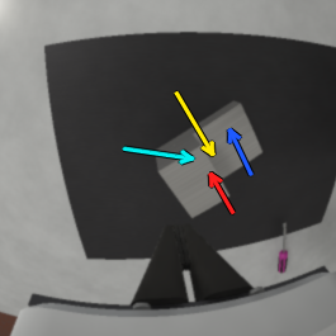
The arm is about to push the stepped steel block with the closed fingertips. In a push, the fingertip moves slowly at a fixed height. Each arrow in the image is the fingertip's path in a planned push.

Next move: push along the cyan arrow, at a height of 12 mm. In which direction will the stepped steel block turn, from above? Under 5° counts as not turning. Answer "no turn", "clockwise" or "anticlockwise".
no turn
